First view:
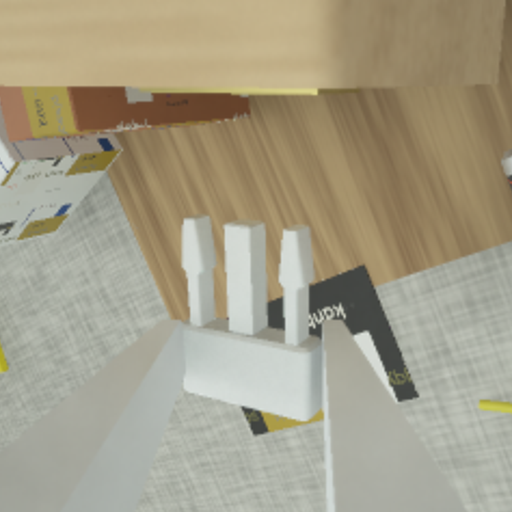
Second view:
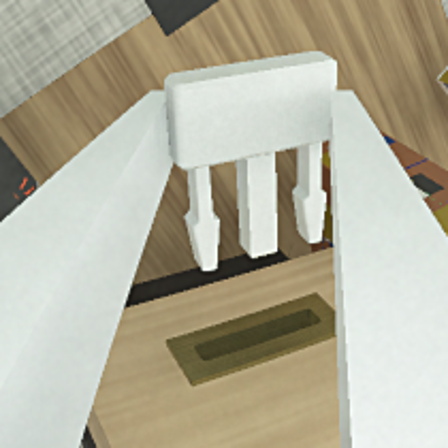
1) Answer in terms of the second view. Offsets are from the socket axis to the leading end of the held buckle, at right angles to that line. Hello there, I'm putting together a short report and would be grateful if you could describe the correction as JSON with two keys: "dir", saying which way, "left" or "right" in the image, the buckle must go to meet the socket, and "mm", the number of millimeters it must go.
{"dir": "left", "mm": 1.1}
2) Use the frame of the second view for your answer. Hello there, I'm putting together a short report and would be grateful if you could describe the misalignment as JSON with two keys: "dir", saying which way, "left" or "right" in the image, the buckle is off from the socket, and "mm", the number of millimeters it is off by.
{"dir": "right", "mm": 1.1}
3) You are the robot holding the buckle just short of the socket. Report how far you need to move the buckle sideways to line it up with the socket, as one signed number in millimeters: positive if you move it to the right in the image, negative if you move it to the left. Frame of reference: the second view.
-1.1 mm
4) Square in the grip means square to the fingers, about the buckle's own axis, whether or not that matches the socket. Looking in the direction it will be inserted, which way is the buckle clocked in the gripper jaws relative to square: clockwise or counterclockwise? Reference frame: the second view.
Counterclockwise
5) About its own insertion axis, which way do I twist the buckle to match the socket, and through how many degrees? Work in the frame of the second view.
Counterclockwise, through 2.6 degrees.
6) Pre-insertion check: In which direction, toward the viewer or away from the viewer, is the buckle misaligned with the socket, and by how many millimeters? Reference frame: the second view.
Toward the viewer, 2.3 mm
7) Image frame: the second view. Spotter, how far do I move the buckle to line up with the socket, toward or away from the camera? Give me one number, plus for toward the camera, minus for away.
-2.3 mm
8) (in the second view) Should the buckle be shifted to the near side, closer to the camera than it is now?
No
